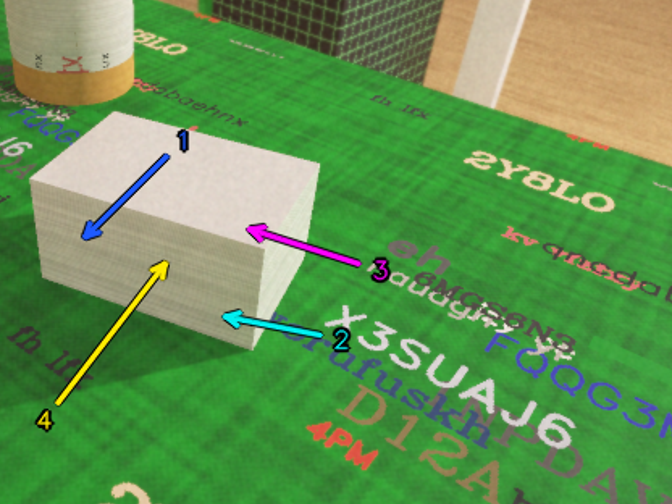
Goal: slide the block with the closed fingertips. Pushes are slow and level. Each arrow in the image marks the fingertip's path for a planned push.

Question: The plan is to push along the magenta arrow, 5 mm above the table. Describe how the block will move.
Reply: It slides, and turns counterclockwise by about 25° (seen from above).

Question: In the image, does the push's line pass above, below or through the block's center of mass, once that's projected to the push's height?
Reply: Above it

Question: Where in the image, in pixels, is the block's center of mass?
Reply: (178, 221)

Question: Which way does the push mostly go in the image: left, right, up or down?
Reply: left

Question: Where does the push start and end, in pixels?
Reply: From (358, 263) to (250, 229)
